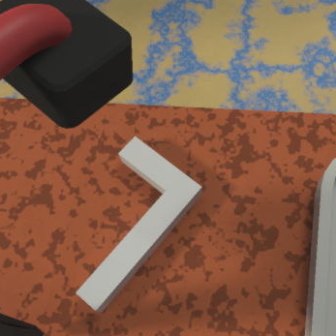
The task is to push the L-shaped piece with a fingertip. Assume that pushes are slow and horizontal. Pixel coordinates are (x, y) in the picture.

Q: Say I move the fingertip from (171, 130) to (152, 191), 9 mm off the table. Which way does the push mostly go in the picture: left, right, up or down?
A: down

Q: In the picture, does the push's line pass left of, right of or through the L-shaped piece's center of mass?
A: Through it

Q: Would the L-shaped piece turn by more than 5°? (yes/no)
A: no
